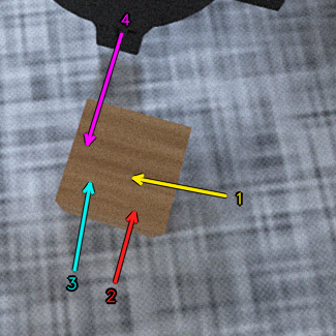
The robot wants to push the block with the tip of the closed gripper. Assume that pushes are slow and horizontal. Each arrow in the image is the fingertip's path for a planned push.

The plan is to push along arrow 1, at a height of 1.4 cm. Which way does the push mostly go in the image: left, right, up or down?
left

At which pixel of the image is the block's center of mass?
(121, 173)

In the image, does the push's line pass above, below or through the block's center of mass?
Through it

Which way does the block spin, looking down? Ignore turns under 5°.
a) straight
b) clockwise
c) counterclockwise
a
